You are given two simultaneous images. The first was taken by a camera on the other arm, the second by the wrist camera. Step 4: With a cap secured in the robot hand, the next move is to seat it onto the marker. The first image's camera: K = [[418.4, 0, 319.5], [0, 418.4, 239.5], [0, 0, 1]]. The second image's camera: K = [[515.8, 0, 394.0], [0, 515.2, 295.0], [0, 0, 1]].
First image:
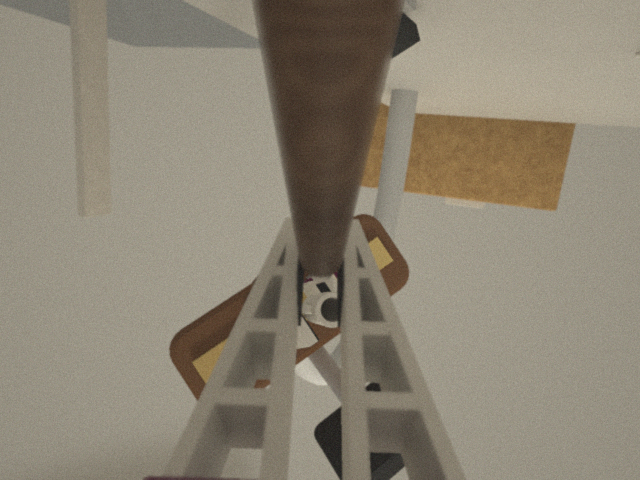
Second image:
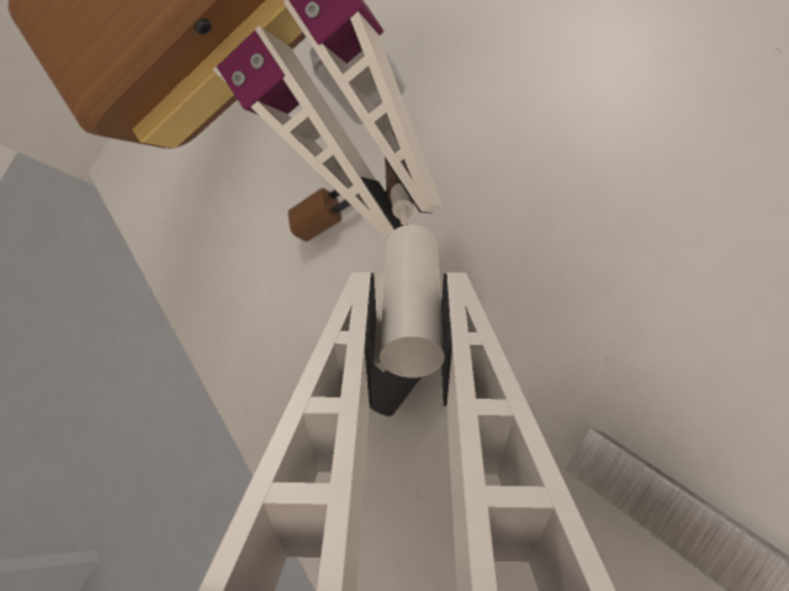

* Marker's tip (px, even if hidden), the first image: (320, 276)
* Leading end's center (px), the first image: (332, 309)
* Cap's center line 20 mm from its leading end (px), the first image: (322, 308)
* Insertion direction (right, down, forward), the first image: [0.00, -0.29, -0.96]
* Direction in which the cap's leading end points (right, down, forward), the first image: [0.17, -0.15, -0.97]
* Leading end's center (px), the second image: (411, 244)
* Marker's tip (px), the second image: (404, 221)
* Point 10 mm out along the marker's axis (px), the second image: (406, 236)
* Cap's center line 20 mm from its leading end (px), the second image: (411, 305)
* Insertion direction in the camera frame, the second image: [-0.03, -0.53, 0.85]
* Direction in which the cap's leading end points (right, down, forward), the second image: [0.02, -0.69, 0.72]
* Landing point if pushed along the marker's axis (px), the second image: (405, 199)
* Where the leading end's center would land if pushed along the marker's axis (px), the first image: (336, 296)
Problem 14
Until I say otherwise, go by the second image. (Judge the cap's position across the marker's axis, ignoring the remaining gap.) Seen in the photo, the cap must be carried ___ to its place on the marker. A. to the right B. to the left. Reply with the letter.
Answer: B
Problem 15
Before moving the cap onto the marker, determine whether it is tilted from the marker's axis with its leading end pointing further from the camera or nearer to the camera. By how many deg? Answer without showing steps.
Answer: Nearer, 12°
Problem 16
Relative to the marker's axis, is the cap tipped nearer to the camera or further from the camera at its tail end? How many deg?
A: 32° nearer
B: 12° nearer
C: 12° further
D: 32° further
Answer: C
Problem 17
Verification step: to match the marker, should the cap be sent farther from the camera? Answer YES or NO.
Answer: YES
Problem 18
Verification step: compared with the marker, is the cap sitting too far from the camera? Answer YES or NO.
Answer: NO
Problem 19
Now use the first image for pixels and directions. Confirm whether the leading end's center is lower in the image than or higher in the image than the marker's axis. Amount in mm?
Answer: Lower, 5.4 mm
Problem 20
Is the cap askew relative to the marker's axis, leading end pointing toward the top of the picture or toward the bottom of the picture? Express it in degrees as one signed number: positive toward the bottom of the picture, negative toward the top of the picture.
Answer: 8
